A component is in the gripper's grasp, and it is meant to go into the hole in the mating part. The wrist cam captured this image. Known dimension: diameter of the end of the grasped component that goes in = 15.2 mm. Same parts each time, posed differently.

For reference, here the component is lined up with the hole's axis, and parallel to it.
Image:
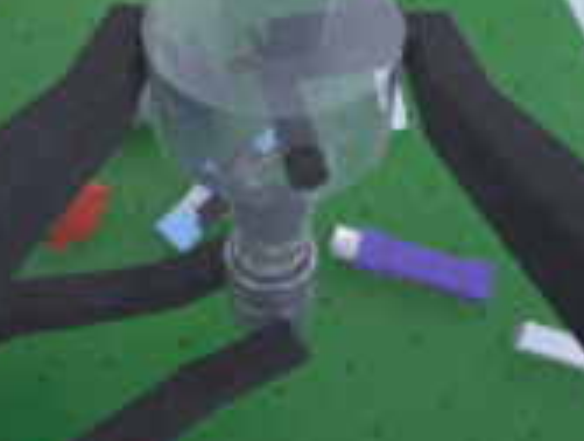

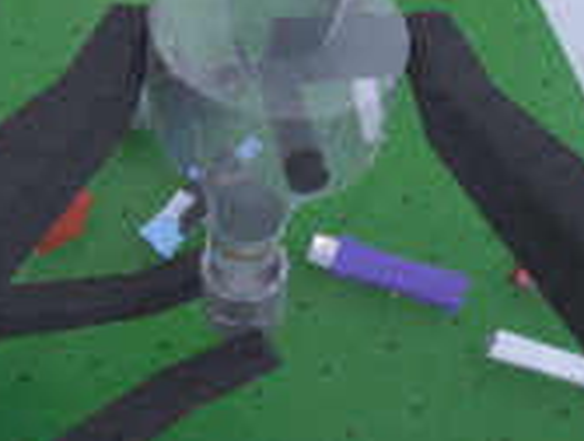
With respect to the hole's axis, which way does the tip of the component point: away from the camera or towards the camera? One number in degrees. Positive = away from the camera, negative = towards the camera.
+0.3
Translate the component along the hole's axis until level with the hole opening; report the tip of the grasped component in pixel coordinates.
(241, 275)

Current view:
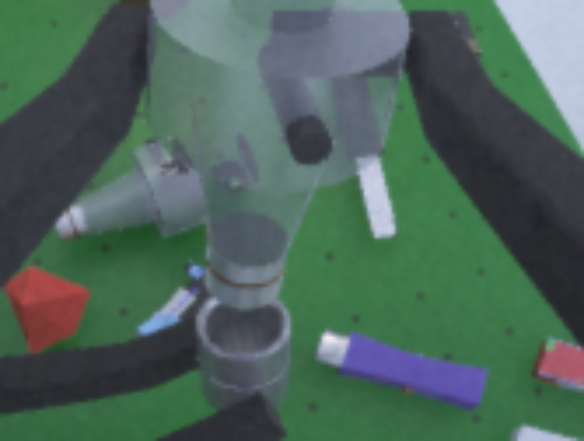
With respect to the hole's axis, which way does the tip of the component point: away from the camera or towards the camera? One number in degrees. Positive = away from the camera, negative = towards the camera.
-1.7
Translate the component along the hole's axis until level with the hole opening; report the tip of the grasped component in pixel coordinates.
(243, 314)

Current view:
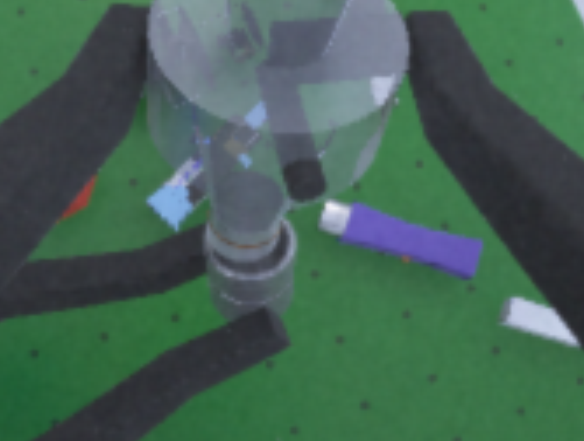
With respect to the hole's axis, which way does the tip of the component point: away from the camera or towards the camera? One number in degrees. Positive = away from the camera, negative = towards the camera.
+2.1
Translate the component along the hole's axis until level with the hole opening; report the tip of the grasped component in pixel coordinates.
(242, 235)

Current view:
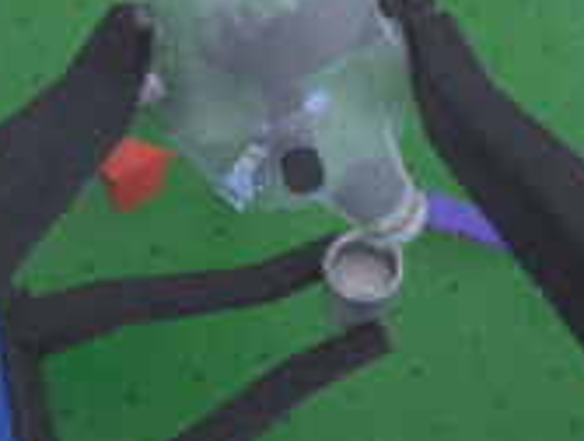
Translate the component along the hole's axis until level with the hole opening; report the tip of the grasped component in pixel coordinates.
(377, 279)

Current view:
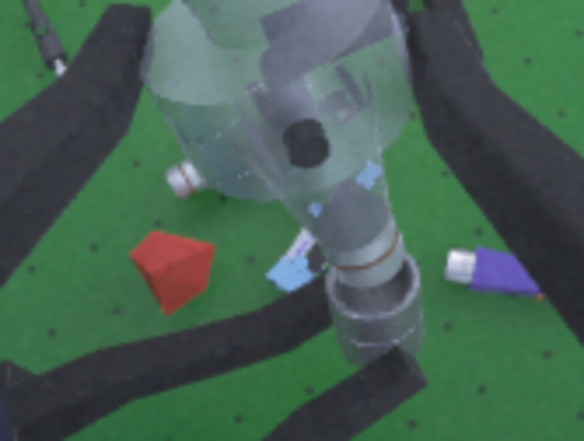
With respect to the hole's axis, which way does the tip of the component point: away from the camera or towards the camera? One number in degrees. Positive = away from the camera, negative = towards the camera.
-4.0
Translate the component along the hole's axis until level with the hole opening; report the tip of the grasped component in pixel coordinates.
(371, 272)

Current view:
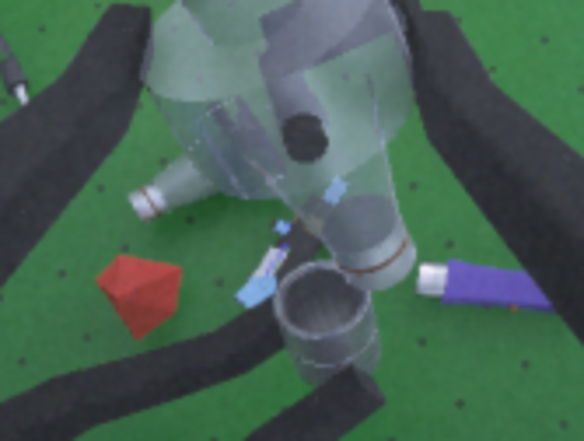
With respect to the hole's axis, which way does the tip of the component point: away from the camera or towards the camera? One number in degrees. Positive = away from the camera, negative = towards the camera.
-5.8
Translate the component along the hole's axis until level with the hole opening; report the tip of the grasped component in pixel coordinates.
(381, 270)

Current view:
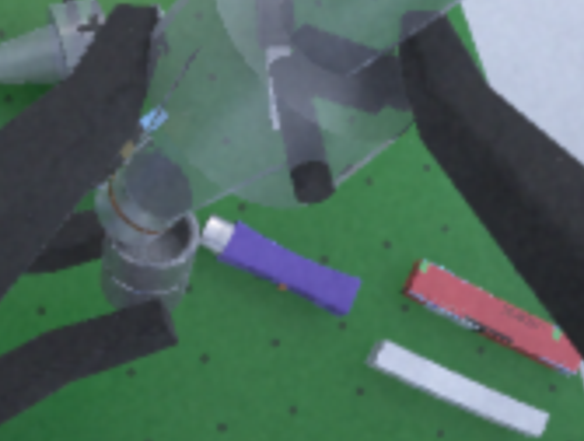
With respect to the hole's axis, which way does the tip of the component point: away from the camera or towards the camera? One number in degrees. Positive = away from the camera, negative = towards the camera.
+0.2
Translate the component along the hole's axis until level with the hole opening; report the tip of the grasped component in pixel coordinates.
(126, 221)
